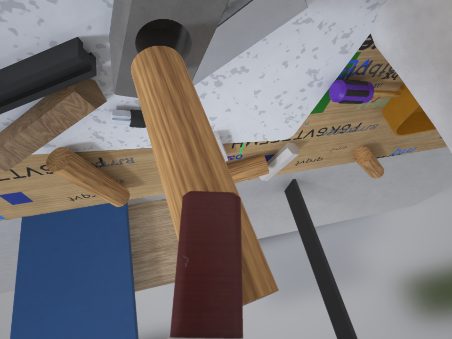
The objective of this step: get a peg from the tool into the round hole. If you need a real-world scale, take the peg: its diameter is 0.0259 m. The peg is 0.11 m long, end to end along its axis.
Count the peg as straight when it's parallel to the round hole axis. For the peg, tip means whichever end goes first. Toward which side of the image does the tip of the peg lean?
Left
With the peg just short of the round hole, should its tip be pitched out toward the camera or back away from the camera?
Out toward the camera
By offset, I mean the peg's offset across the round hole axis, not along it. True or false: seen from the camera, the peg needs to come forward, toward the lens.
True
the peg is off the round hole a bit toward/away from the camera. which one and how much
away, 3 mm
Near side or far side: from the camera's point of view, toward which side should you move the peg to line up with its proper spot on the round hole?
Near side
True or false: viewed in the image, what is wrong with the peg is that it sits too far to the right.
False
